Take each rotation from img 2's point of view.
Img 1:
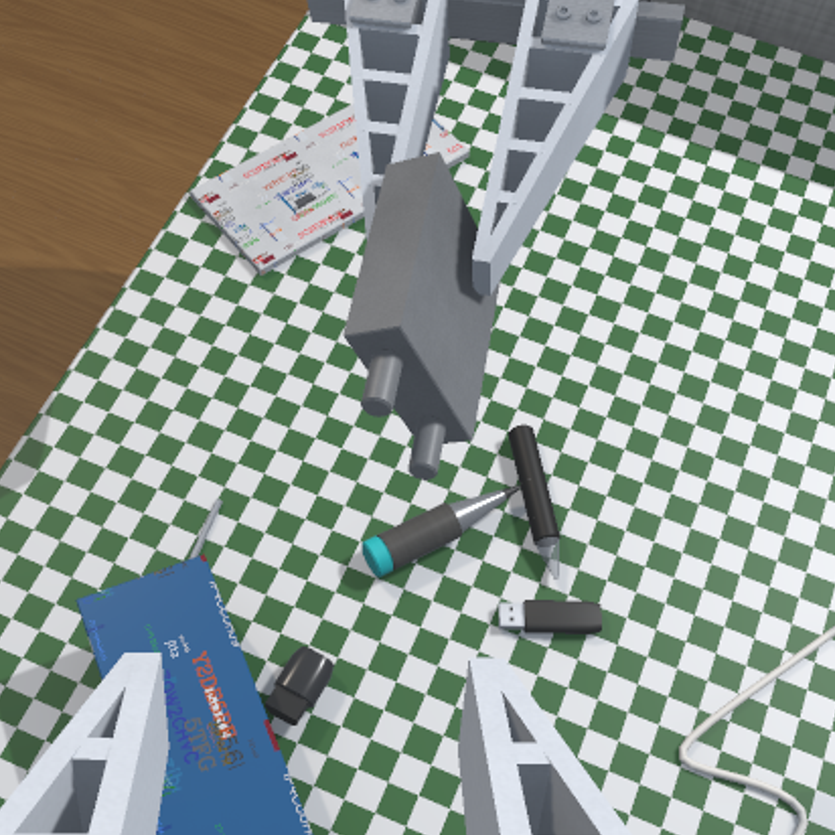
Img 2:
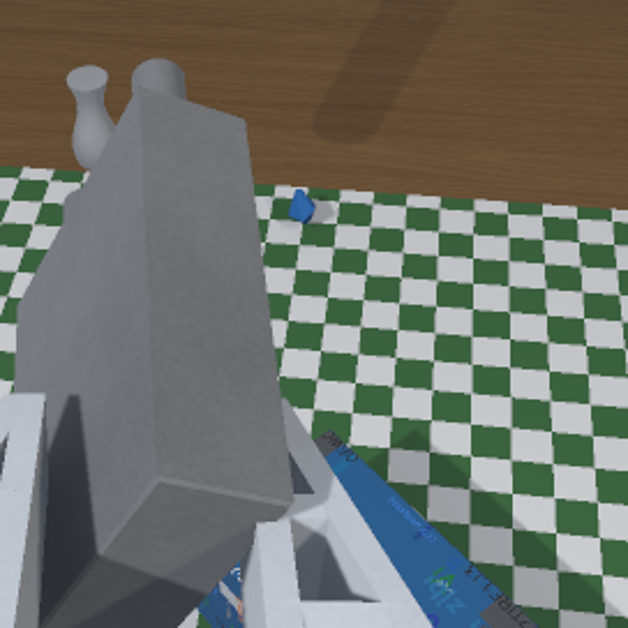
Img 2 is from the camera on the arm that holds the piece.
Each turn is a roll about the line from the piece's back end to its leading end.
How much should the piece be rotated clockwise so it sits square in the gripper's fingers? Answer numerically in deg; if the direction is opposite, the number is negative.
-23
